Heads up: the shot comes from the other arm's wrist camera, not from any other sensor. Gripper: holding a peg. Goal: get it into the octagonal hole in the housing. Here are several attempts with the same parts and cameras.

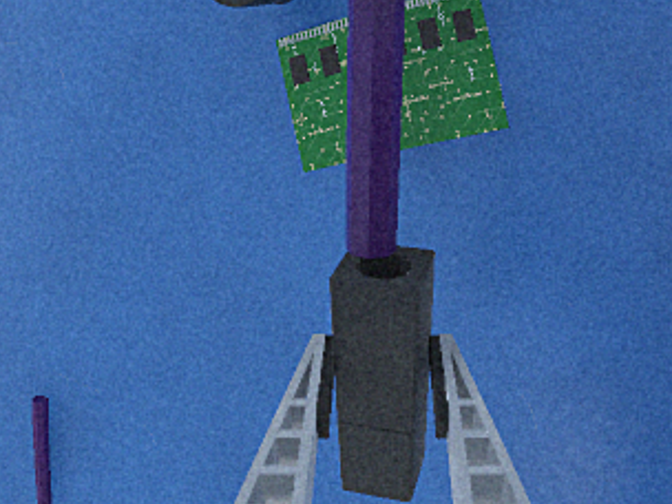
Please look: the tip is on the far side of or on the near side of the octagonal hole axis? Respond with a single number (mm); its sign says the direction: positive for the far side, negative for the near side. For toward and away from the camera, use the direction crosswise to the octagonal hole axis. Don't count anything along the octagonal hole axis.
6.1
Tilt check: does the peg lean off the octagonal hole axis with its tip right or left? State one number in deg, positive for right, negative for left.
-2
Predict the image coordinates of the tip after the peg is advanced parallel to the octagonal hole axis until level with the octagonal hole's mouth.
(371, 251)

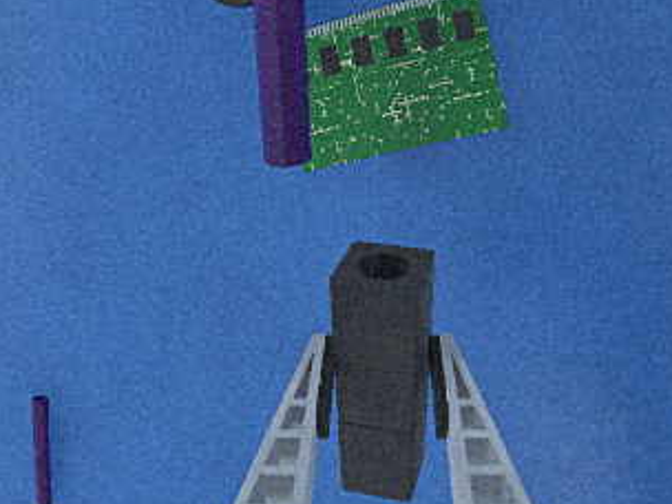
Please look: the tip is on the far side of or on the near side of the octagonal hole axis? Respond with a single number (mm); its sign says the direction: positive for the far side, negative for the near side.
23.4
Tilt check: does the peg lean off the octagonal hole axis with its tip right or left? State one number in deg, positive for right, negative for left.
0
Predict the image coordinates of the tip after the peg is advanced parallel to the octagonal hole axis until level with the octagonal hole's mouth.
(291, 221)
